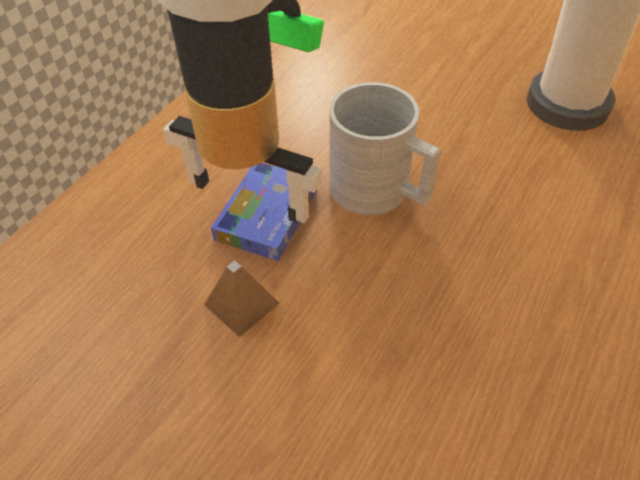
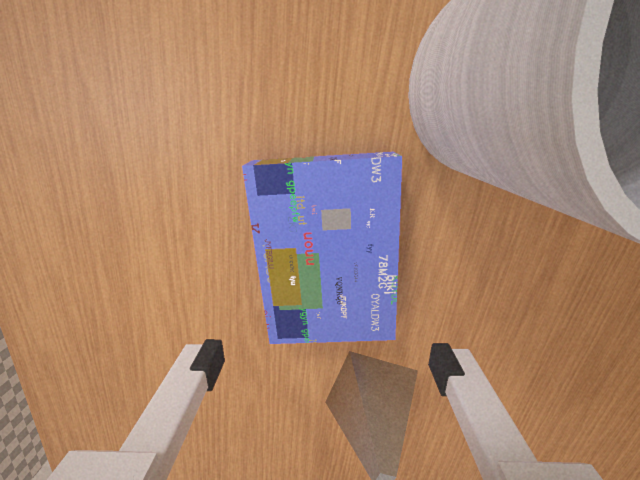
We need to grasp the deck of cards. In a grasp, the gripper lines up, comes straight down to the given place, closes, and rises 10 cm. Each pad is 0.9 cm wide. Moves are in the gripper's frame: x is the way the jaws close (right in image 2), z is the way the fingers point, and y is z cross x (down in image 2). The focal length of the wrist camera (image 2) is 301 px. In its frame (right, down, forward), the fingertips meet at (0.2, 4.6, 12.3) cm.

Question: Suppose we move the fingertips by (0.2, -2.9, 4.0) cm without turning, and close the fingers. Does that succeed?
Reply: Yes
